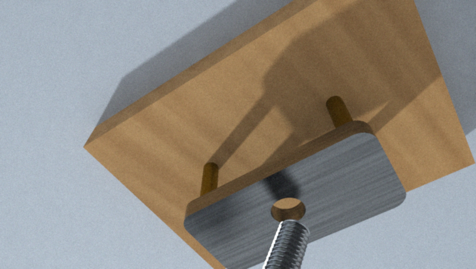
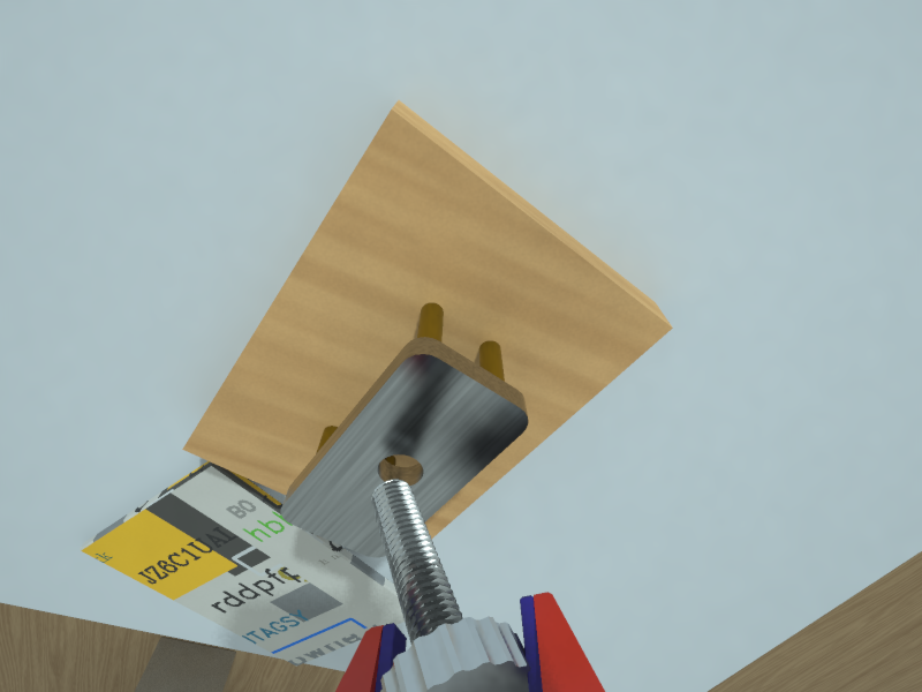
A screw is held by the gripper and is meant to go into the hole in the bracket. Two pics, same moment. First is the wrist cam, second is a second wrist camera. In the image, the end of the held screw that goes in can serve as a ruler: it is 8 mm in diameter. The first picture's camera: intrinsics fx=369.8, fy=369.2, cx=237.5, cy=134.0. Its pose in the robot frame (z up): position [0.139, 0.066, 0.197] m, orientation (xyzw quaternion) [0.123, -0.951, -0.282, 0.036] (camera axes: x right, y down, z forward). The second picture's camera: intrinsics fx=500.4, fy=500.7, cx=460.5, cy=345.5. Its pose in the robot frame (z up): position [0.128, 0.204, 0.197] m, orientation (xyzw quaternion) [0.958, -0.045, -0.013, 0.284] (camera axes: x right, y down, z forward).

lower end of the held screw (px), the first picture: [294, 230]
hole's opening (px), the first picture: [288, 210]
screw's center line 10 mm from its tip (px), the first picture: [283, 261]
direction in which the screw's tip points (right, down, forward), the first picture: [0.37, -0.52, 0.77]
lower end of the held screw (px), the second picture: [391, 495]
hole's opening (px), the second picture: [400, 471]
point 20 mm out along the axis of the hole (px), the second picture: [388, 562]
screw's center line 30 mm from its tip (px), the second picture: [439, 635]
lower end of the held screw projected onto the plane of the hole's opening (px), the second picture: [394, 470]
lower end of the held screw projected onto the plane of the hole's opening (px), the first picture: [291, 212]
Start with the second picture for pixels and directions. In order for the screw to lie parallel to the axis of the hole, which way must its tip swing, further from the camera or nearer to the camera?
nearer
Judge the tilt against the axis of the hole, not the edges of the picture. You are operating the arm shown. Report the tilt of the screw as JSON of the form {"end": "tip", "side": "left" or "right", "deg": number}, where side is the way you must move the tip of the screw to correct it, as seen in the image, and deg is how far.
{"end": "tip", "side": "right", "deg": 18.1}
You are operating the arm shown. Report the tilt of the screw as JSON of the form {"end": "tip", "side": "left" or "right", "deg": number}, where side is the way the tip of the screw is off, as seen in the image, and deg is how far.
{"end": "tip", "side": "left", "deg": 18.1}
